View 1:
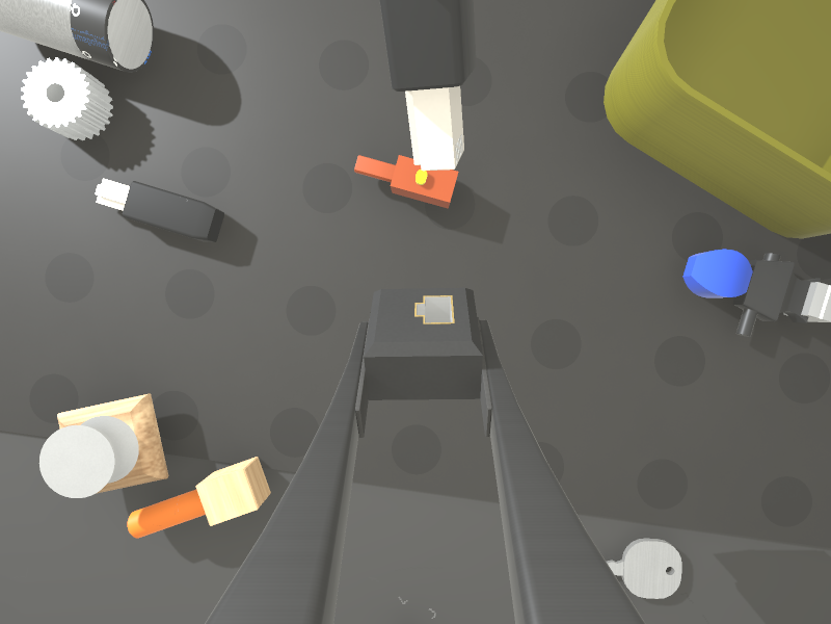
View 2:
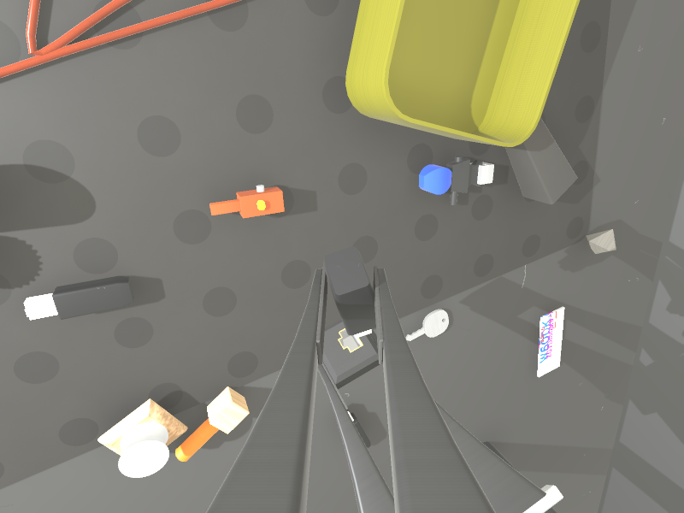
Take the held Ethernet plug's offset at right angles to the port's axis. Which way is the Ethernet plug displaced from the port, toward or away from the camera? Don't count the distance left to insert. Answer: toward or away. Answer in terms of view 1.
toward
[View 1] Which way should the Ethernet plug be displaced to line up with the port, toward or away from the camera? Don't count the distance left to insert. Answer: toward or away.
away
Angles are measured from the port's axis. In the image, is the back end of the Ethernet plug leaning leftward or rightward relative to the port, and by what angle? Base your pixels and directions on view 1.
Leftward, 5°
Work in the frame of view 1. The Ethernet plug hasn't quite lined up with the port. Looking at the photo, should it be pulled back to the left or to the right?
It should be pulled back to the left.
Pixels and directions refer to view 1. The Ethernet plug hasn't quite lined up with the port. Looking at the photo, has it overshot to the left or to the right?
It has overshot to the right.
